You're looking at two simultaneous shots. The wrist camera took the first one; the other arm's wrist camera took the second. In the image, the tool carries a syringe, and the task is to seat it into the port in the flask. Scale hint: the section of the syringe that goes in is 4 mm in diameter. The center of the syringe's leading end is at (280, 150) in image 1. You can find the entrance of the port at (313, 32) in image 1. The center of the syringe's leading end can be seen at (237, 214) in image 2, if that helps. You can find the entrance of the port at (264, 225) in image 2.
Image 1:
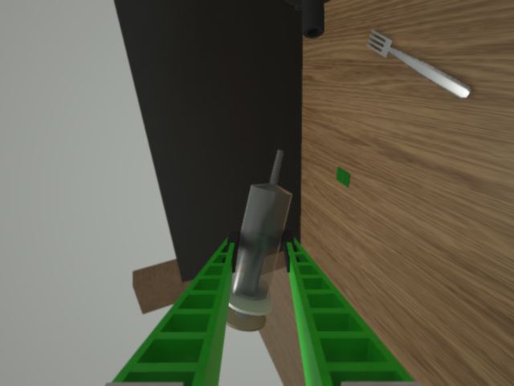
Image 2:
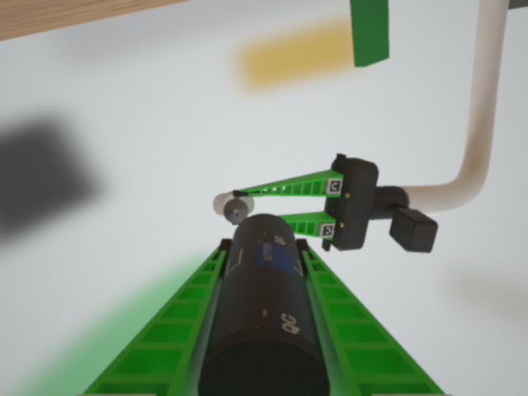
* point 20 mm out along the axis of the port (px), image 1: (314, 74)
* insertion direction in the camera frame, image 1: [-0.01, -1.00, 0.02]
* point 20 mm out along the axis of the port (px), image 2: (264, 214)
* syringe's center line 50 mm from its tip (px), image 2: (234, 207)
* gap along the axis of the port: 52 mm
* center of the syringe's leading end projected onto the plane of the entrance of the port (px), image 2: (229, 242)
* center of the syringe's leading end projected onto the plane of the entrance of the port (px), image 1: (279, 56)
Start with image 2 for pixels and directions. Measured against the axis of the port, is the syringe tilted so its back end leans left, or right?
left
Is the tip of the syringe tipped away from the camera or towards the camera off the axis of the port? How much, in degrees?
towards, 14 degrees
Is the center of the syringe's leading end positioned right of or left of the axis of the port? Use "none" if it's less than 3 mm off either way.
left
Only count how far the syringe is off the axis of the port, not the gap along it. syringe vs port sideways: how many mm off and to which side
21 mm, left
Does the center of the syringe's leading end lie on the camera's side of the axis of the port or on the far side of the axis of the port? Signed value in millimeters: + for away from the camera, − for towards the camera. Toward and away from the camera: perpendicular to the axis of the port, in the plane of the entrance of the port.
16
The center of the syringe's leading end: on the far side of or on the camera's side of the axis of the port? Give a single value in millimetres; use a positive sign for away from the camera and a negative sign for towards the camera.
16
